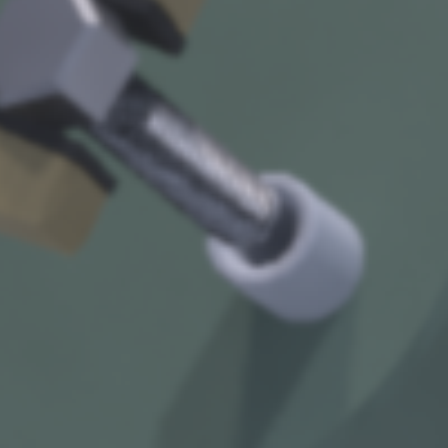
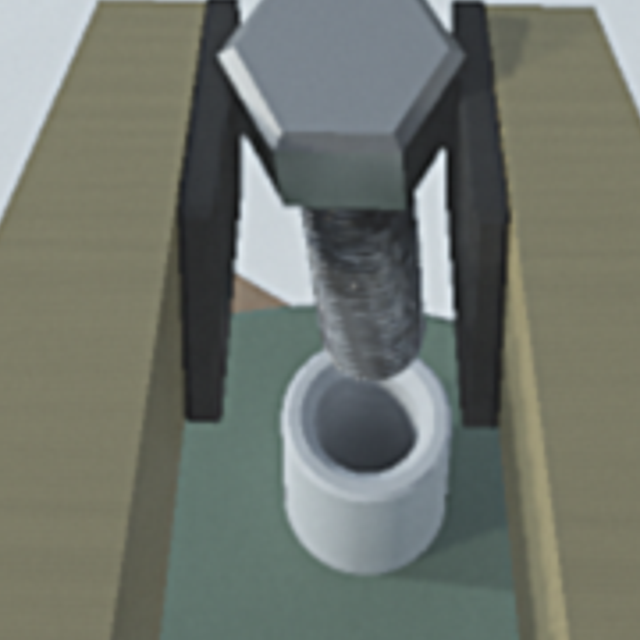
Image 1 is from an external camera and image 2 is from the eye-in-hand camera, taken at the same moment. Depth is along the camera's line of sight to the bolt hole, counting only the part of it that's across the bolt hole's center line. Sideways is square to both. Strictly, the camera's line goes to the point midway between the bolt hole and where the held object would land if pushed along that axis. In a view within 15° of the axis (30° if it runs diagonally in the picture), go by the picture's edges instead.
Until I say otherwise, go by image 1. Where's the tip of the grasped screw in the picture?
(246, 216)

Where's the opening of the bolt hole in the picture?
(260, 229)

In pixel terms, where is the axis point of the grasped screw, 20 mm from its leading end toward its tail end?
(145, 132)

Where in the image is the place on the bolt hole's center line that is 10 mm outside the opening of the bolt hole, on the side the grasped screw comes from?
(218, 198)

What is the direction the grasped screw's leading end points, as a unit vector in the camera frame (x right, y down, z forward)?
[0.61, 0.35, 0.71]

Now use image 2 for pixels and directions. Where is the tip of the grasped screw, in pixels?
(373, 331)

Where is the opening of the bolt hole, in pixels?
(367, 415)

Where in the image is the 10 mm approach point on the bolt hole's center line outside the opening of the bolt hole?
(369, 348)

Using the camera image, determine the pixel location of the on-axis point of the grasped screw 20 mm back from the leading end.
(359, 209)

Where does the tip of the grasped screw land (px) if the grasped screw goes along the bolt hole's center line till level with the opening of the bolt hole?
(371, 383)

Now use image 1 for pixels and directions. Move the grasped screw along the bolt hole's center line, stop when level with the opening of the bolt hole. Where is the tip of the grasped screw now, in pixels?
(277, 239)

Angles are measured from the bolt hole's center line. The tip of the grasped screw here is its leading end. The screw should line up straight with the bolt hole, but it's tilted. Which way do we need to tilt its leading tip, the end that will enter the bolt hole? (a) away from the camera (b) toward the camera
a

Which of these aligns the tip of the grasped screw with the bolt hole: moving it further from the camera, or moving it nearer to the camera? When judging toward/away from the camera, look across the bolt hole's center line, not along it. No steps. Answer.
Further

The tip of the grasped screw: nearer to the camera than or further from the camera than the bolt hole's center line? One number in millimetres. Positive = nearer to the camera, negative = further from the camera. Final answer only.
3

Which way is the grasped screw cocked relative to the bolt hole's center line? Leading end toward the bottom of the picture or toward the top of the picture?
Down
